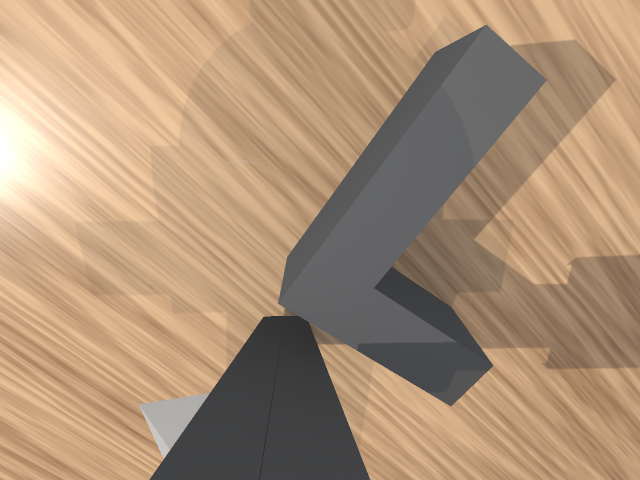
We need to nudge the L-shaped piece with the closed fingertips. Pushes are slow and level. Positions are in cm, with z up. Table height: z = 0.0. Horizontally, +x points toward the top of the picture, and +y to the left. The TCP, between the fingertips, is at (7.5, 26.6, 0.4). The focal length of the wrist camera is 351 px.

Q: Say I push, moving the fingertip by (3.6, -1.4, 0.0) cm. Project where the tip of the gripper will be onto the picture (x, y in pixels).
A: (328, 230)

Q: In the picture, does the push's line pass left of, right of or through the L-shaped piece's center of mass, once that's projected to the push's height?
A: Left of it

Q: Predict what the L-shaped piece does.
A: It slides, and turns clockwise by about 15° (seen from above).

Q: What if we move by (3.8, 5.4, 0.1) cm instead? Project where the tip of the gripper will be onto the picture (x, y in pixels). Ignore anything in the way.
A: (98, 227)
